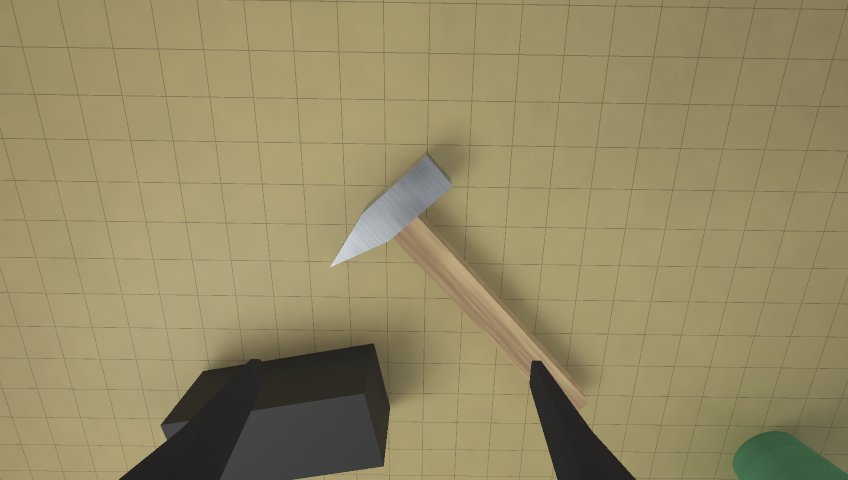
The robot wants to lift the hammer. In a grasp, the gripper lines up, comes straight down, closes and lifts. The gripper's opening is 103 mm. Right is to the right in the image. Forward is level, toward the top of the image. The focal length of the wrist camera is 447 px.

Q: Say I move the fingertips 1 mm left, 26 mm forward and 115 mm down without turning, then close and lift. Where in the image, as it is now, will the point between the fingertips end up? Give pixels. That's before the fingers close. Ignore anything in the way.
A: (405, 222)

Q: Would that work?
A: Yes
